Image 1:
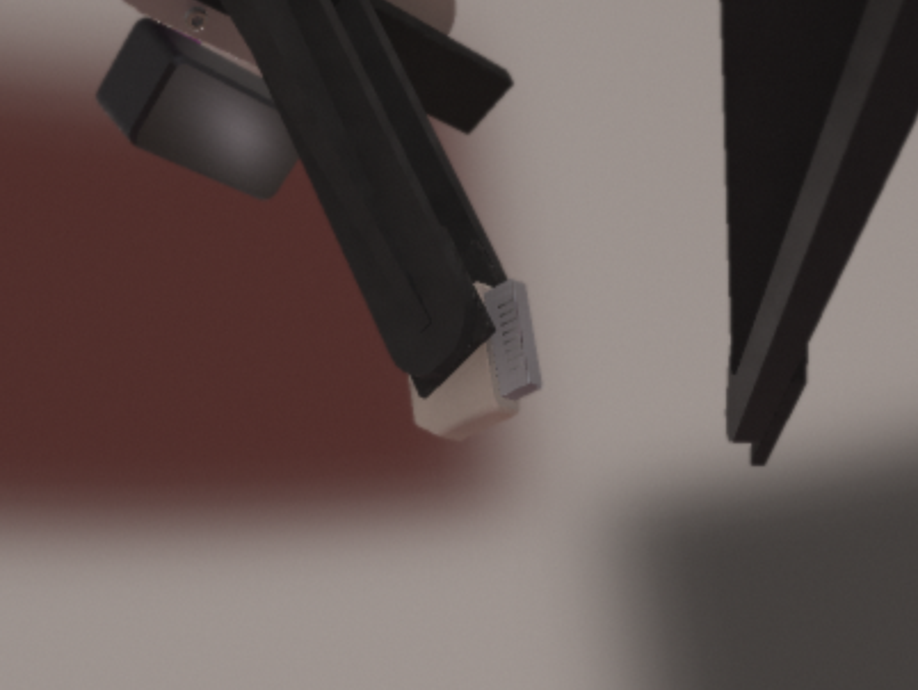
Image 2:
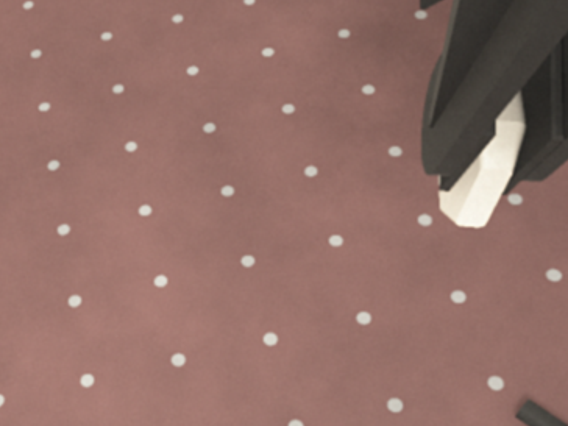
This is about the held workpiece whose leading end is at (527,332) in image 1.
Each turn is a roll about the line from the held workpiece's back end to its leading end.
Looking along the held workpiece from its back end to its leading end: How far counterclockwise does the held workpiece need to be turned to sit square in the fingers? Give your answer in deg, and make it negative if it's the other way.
0
